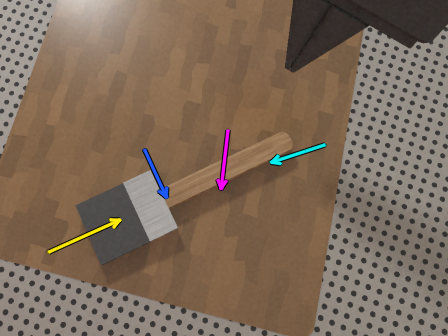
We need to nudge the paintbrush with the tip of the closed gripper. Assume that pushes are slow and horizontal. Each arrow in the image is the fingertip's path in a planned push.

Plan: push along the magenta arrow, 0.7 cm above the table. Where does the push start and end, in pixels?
From (227, 130) to (221, 188)

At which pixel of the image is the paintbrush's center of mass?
(166, 198)

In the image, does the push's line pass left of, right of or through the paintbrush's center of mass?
Right of it

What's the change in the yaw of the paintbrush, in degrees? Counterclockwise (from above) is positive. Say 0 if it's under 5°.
-16
